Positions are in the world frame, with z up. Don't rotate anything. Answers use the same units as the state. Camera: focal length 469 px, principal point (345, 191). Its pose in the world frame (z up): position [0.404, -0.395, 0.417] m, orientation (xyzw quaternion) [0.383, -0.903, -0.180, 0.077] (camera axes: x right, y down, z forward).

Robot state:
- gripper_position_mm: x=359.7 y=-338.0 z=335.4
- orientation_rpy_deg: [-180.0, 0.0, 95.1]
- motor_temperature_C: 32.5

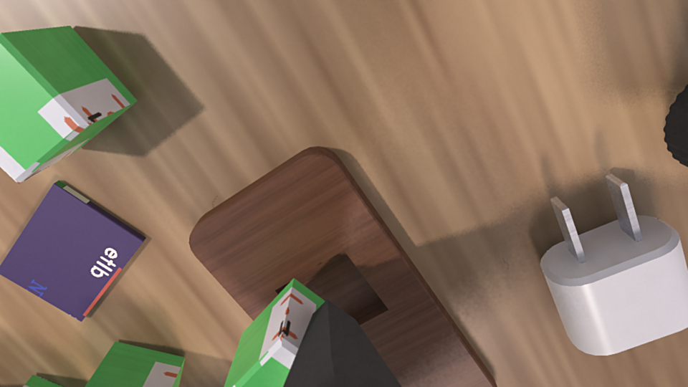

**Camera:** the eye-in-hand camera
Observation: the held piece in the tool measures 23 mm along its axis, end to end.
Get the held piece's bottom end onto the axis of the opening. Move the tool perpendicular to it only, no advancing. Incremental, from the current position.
x=-3.6 y=-6.6 z=0.0
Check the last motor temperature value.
32.5 C
